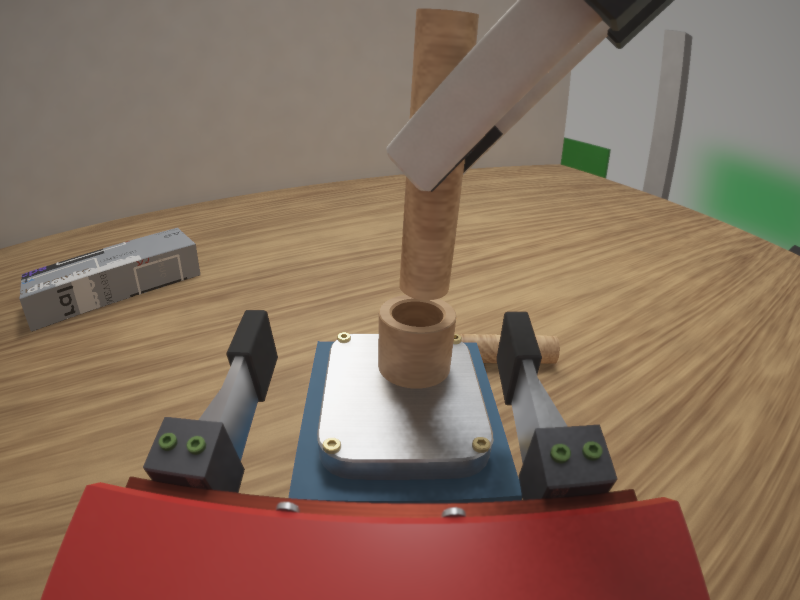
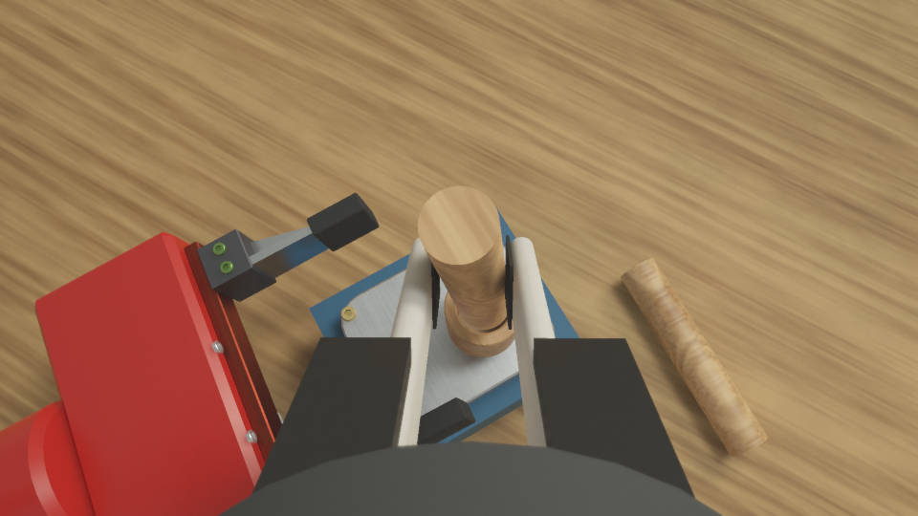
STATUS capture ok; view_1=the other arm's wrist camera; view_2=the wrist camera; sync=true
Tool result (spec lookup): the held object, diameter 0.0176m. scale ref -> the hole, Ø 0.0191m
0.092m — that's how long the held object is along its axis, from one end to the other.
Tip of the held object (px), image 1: [424, 286]
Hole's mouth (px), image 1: [417, 312]
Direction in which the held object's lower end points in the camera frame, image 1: [-0.05, 0.83, 0.56]
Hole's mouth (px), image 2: [483, 306]
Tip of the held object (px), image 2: [484, 304]
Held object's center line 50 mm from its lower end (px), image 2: [473, 270]
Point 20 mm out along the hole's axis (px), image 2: [484, 291]
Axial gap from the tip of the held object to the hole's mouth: 11.0 mm
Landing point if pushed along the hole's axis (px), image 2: [483, 311]
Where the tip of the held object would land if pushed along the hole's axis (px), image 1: [422, 313]

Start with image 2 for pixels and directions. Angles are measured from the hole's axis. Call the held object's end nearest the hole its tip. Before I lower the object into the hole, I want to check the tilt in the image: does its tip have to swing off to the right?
No

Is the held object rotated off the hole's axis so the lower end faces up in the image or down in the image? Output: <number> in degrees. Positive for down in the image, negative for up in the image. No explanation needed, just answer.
-3

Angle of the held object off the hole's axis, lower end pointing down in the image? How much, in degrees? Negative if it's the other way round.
-3

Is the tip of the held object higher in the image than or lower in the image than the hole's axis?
Lower

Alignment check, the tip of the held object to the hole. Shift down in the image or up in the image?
Up
